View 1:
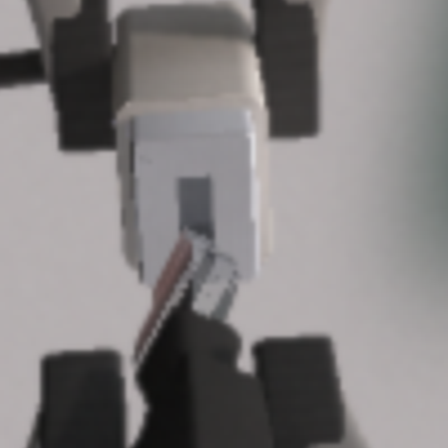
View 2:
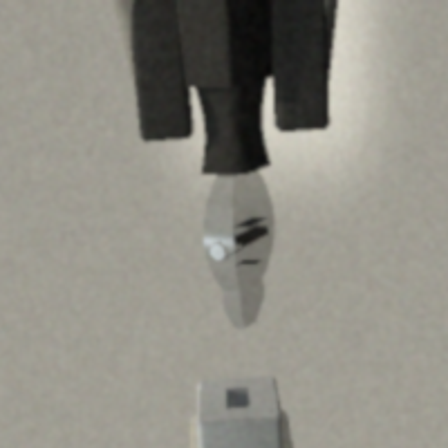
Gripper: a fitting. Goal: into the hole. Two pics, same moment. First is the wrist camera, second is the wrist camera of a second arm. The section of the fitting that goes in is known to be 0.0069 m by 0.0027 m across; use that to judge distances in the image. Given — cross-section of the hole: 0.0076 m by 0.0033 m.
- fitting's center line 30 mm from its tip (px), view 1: [192, 424]
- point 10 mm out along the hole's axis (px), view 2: [233, 330]
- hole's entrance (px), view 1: [196, 212]
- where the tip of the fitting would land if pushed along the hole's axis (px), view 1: [177, 197]
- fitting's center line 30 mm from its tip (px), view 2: [231, 84]
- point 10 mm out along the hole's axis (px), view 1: [200, 259]
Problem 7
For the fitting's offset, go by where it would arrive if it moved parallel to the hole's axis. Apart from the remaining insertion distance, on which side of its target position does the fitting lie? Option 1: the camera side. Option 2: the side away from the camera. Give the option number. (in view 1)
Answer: 1
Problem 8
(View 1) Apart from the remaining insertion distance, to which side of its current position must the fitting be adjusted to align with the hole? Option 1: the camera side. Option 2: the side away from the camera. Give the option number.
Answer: 2
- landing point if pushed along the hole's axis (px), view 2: [250, 401]
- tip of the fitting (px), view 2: [245, 324]
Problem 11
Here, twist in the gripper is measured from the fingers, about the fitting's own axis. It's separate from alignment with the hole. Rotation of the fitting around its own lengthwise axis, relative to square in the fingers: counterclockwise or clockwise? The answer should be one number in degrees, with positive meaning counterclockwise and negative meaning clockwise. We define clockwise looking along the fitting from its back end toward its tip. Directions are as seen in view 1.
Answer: -29
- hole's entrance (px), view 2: [237, 397]
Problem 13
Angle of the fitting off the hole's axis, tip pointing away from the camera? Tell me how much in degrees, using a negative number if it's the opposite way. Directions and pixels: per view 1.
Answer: 0
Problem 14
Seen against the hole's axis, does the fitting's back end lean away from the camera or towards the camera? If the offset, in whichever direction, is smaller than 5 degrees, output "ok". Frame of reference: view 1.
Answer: ok
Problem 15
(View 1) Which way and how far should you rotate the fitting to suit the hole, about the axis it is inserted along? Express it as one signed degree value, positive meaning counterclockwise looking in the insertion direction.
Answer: +29°
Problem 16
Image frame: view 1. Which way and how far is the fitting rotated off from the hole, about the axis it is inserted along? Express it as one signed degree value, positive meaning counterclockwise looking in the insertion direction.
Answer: -29°
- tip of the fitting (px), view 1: [180, 250]
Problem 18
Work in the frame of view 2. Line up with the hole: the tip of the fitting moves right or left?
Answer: left
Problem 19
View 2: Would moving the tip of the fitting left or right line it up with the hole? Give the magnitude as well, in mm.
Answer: left, 2 mm
